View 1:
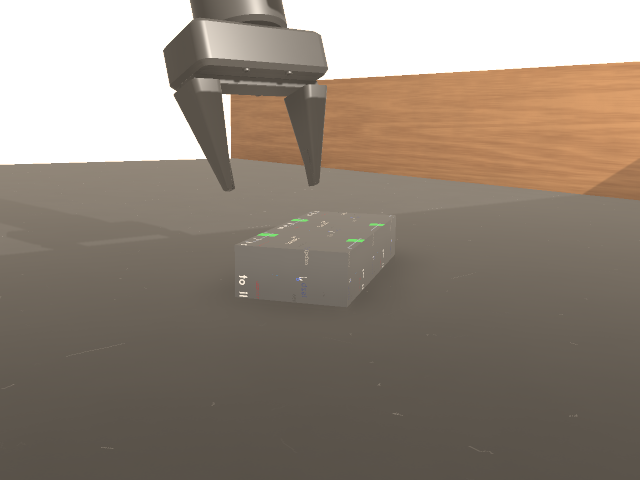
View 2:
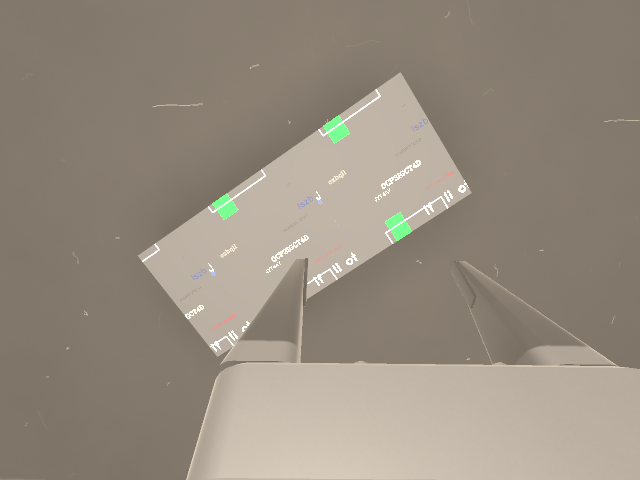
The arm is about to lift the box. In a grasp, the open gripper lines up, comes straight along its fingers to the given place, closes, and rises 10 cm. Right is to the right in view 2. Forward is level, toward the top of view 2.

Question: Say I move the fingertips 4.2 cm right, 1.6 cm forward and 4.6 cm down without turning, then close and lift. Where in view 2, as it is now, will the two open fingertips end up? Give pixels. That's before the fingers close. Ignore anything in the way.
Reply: [385, 215] and [498, 217]

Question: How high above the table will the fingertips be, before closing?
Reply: 1.5 cm

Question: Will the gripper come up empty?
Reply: Yes

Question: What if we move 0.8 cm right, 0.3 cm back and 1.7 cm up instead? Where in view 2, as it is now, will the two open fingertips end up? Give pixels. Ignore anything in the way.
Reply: [327, 281] and [486, 283]

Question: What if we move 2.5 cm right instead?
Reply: [364, 263] and [506, 265]
